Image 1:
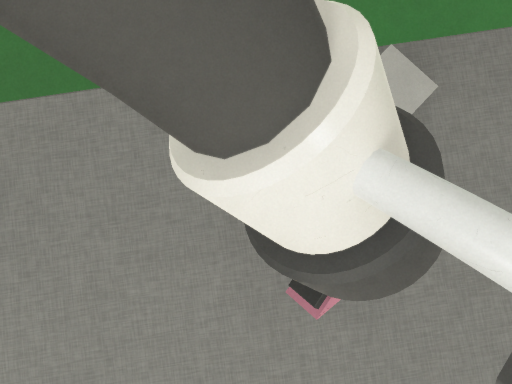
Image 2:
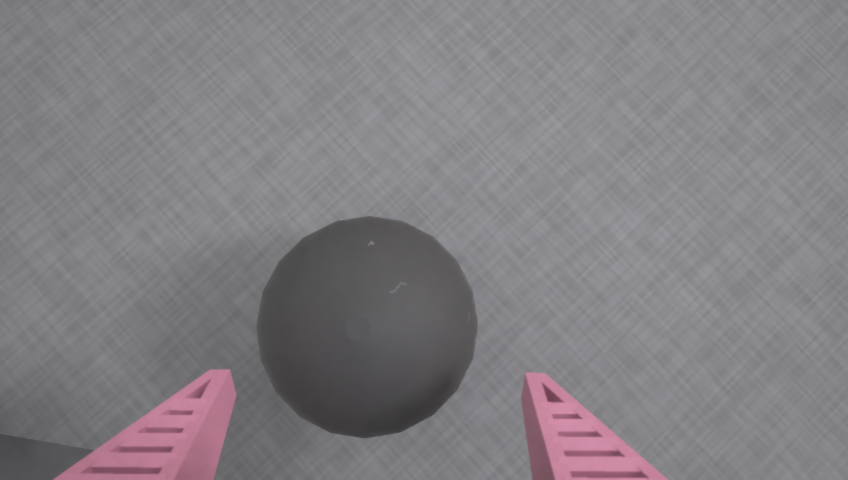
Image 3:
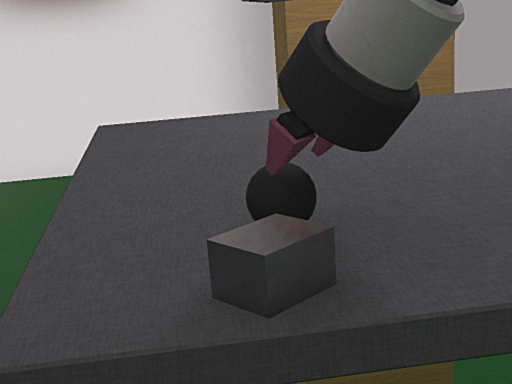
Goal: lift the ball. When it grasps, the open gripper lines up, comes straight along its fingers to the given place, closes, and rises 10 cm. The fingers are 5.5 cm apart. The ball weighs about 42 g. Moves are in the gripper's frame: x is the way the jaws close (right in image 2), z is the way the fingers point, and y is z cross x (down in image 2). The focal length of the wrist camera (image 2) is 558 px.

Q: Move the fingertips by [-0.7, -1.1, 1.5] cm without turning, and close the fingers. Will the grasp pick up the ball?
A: No.

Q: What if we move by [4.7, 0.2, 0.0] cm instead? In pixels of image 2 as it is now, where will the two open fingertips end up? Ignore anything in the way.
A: [482, 392] and [765, 395]

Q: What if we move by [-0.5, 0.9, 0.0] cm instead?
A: [218, 415] and [494, 418]
